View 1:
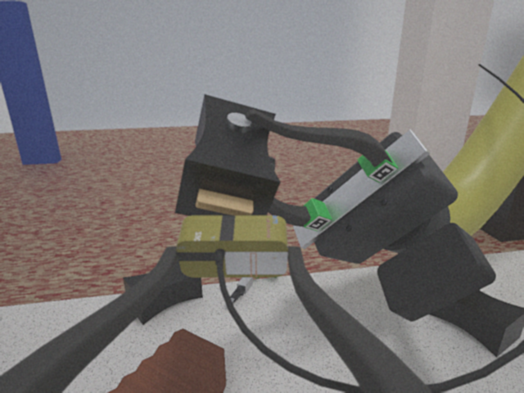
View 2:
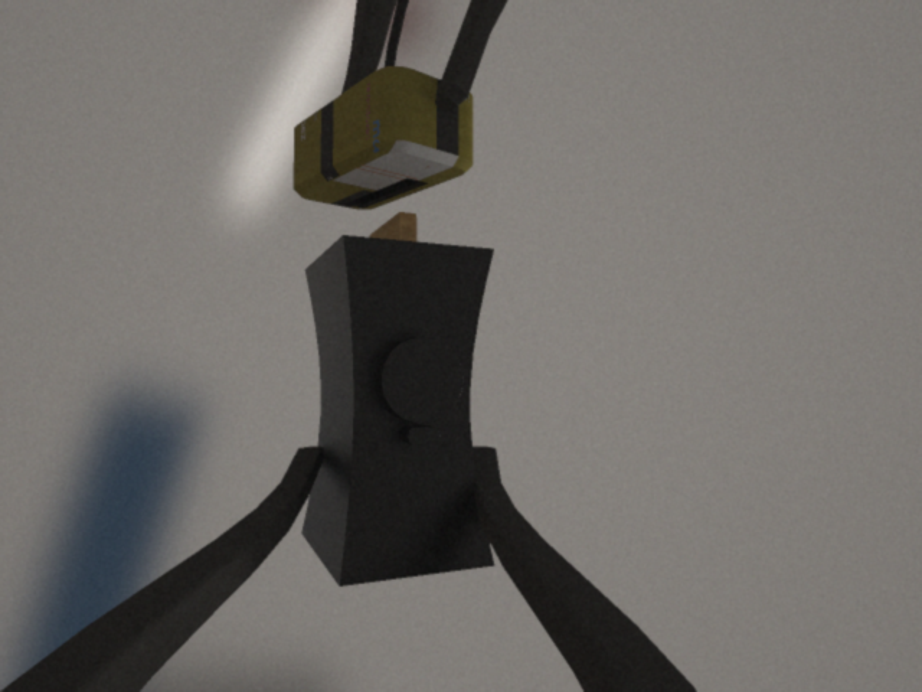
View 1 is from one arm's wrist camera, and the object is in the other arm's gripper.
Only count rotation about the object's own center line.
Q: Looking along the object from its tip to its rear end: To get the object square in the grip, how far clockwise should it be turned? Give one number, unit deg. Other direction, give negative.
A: 22.3
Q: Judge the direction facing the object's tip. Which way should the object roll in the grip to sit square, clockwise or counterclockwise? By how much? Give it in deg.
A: 22.3 degrees clockwise
